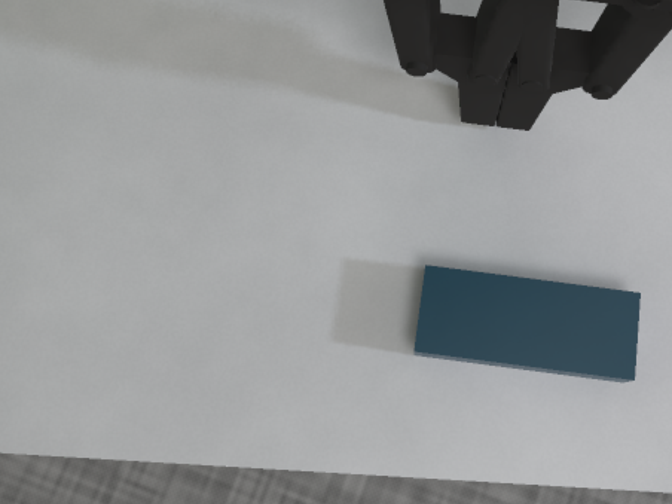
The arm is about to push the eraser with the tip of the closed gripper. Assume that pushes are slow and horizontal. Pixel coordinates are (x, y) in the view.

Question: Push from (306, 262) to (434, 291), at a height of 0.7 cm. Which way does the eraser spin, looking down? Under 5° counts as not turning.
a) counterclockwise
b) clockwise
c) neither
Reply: c
